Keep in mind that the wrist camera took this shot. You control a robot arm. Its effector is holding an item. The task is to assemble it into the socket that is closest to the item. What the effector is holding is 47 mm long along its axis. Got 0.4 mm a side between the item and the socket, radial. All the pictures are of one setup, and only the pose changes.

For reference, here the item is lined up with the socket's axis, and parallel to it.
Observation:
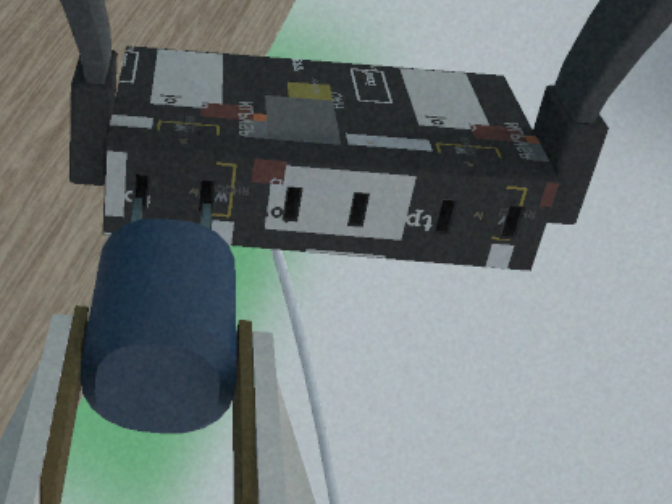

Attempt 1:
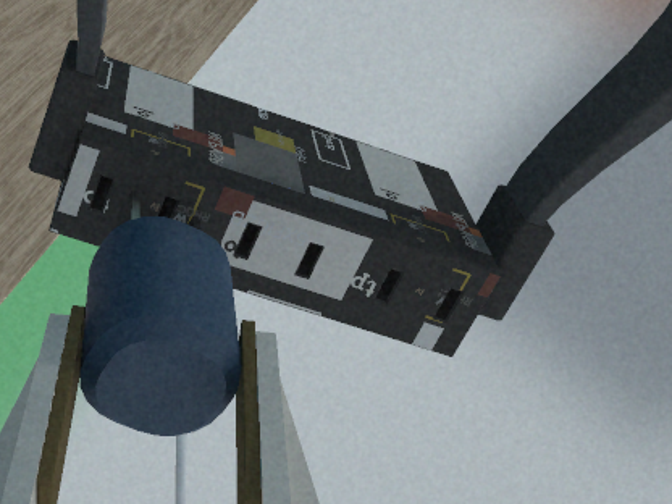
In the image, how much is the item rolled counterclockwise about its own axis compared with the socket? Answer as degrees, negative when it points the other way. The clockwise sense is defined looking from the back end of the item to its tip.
-9

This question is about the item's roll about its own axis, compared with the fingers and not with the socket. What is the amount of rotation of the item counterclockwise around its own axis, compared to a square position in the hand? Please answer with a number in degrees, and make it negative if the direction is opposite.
-24

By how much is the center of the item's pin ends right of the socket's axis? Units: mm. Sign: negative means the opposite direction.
4.9

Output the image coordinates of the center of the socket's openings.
(133, 204)

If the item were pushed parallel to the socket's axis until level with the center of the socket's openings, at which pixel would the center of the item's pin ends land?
(158, 213)

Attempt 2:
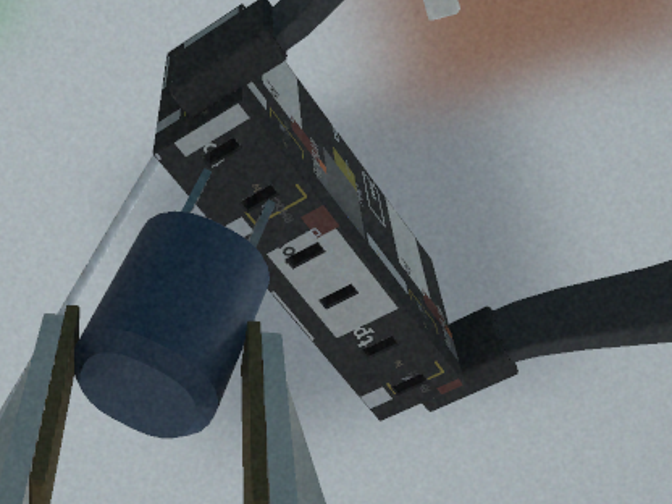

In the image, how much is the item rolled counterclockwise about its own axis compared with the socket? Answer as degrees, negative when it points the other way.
35

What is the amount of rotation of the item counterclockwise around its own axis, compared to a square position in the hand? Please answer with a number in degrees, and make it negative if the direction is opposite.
-13

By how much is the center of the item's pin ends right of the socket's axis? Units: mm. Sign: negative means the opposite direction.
-1.0

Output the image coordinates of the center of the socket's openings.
(240, 175)

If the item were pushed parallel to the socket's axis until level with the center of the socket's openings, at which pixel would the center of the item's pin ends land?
(235, 163)

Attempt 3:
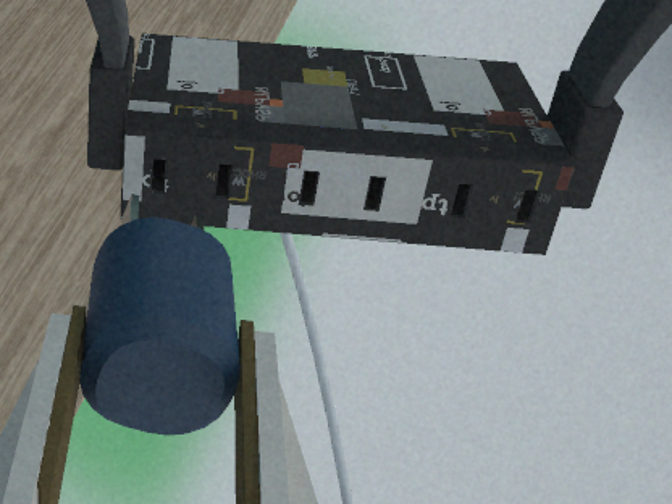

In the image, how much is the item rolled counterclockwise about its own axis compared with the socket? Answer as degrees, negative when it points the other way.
-15

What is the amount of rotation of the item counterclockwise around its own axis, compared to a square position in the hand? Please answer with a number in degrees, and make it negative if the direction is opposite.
-15

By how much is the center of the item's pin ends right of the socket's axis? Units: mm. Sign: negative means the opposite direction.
-4.8

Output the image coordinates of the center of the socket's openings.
(190, 178)

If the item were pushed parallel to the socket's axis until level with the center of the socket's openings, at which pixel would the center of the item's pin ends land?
(165, 189)

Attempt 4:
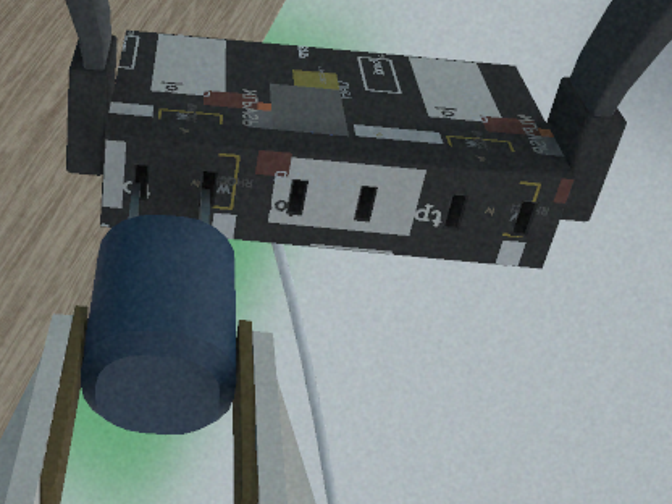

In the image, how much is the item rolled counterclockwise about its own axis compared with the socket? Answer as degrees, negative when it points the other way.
1

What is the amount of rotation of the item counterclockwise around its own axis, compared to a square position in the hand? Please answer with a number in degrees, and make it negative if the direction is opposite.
0

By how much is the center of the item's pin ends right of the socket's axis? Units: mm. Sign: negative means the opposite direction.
-0.5

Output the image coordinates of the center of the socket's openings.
(173, 185)

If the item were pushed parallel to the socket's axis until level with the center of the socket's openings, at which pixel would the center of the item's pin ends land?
(170, 192)

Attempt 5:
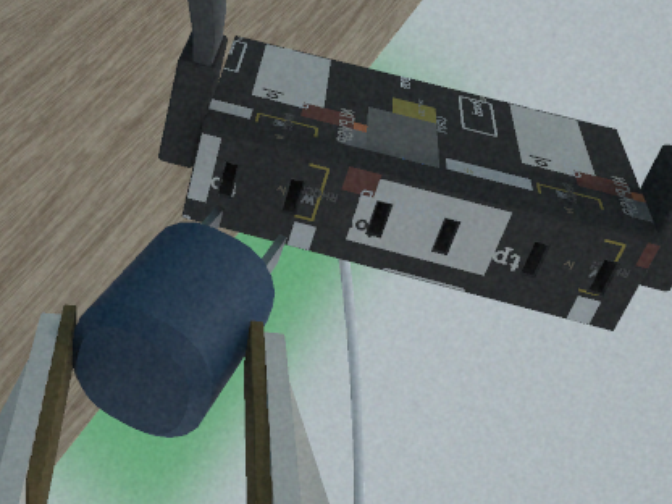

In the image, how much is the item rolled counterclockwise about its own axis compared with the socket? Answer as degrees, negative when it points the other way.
-3

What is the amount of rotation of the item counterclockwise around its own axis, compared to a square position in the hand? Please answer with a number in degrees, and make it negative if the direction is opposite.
-10

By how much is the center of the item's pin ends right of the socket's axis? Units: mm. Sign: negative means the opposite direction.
-0.3

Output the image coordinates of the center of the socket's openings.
(260, 188)

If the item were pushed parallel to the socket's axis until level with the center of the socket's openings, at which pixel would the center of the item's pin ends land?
(253, 208)
